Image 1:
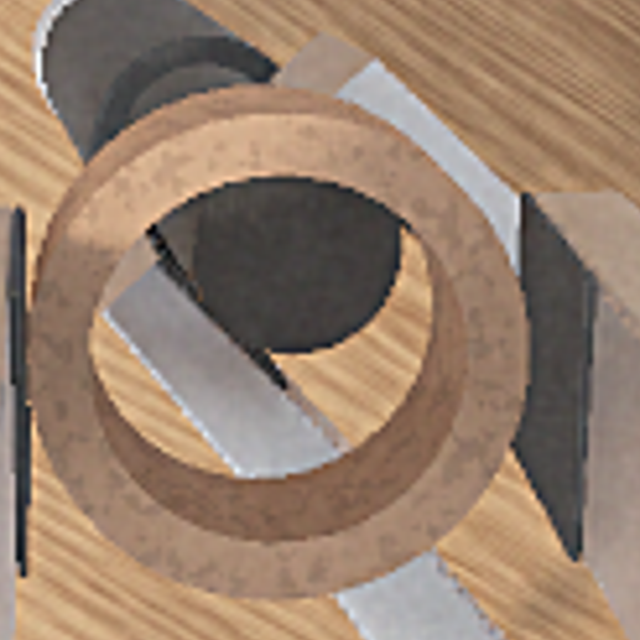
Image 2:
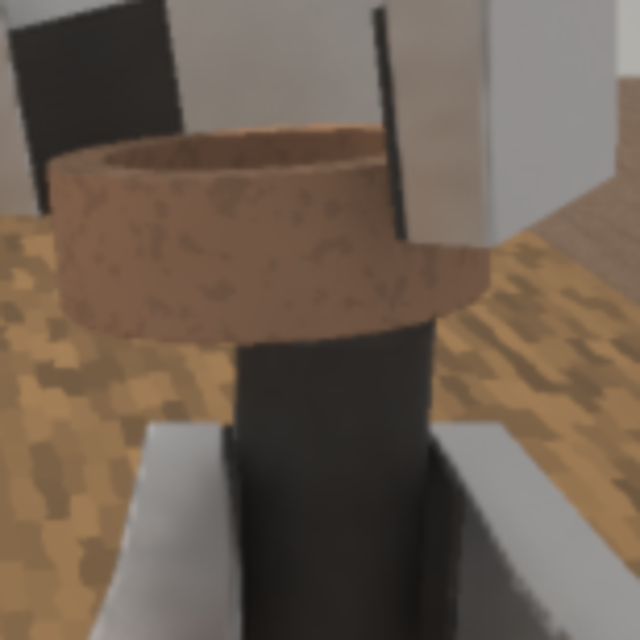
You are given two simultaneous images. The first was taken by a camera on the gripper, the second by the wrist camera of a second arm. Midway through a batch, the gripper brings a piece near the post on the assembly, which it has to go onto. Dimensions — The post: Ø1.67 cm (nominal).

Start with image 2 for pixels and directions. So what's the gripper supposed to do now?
Tilt the piece's back end 4.7° to the right and 3.7° toward the viewer, pivoting on its leading end. Move the piece 5 mm to the right. Then guide it straight on.
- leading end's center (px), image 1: x=259, y=311
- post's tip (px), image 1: x=298, y=251
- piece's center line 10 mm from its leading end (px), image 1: x=275, y=352
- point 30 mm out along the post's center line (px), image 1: x=415, y=379
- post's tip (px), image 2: x=335, y=316
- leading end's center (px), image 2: x=272, y=291
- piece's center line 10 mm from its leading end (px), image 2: x=265, y=172
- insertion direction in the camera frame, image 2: [0.00, 0.96, 0.28]
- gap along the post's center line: 2 mm
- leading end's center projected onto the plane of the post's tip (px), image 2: x=272, y=318
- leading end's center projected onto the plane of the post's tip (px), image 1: x=252, y=302
